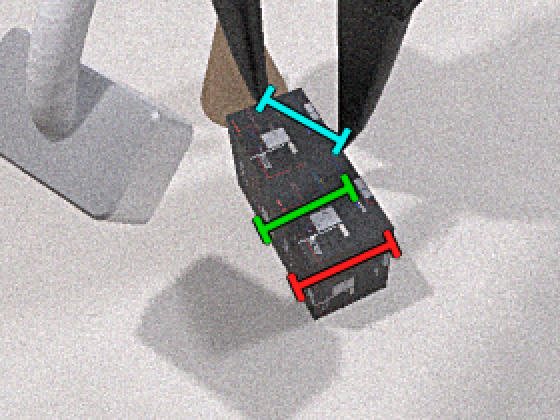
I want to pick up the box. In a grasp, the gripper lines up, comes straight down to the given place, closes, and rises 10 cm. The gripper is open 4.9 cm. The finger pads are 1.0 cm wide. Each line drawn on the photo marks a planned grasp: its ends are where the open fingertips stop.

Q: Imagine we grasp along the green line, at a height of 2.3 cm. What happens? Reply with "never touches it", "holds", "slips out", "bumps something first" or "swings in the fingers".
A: holds
